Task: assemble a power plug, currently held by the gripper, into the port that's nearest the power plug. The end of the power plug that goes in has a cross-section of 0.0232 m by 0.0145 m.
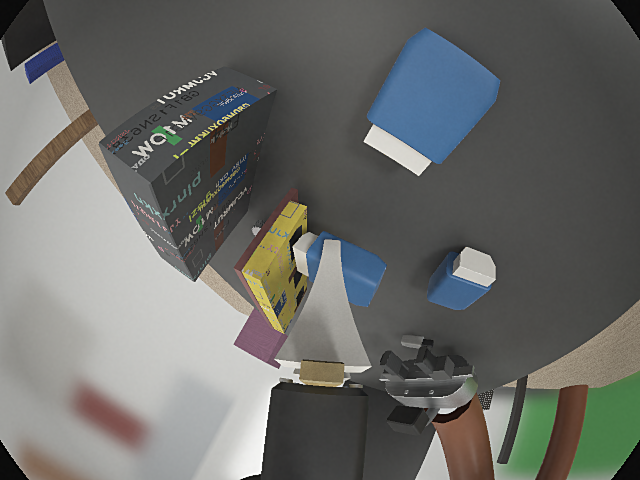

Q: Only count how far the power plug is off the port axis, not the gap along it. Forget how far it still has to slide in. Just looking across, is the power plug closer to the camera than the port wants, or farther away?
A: closer

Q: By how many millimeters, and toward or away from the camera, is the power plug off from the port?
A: 5 mm toward the camera.

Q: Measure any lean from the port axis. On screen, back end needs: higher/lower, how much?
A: Higher, 4°

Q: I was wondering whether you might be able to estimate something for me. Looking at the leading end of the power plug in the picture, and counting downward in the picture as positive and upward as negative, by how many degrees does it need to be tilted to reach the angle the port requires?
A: +4°

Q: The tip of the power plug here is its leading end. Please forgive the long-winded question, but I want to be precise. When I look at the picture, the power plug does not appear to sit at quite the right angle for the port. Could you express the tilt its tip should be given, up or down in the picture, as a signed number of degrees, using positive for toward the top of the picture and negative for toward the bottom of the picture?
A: -4°

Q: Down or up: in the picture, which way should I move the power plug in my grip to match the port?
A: up

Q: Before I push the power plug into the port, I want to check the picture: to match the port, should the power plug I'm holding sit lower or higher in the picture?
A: higher

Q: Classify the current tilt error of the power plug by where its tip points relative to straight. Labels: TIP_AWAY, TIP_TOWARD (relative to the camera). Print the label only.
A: TIP_AWAY

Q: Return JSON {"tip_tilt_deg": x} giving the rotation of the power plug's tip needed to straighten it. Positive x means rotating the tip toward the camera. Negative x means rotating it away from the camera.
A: {"tip_tilt_deg": 9}

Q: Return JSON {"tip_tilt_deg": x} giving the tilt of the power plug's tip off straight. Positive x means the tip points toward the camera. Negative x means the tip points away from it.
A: {"tip_tilt_deg": -9}
